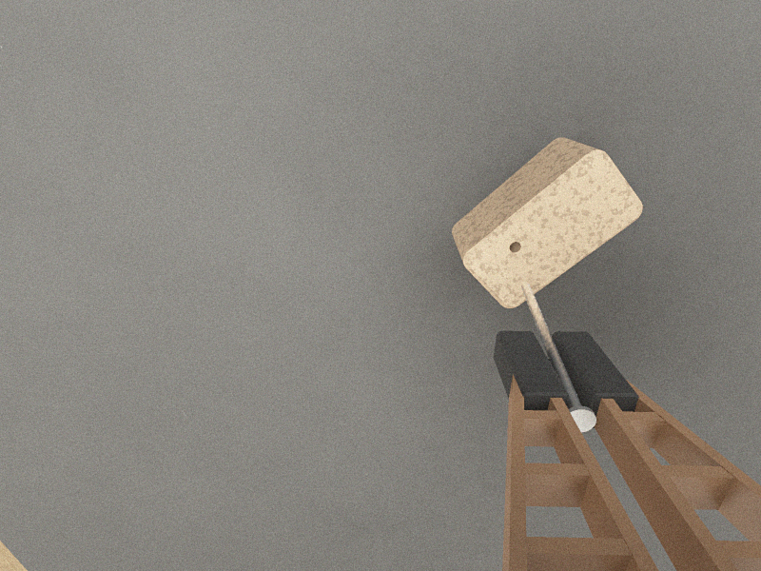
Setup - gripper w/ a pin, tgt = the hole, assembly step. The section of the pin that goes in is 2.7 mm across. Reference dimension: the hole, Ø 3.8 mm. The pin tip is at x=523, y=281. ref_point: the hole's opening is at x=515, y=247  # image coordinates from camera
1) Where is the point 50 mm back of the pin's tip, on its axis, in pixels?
x=562, y=376
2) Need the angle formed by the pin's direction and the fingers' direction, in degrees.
6 deg
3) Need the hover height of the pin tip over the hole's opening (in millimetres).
6 mm
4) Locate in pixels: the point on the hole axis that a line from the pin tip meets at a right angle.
x=520, y=254
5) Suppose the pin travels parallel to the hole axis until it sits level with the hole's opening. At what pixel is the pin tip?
x=518, y=273
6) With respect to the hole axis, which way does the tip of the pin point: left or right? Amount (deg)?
Right, 6 deg
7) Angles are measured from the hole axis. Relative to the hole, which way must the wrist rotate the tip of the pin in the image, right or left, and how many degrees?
Left, 6 degrees
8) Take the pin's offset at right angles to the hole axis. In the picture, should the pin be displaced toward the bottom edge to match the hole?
No
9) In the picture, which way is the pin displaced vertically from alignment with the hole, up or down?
Down
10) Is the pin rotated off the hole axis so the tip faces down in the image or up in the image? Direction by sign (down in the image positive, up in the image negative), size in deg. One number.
0
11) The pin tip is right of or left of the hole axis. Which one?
Right
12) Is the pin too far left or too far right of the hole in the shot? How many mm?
Right, 2 mm
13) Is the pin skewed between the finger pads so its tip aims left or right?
Right
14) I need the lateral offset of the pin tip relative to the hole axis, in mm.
10 mm
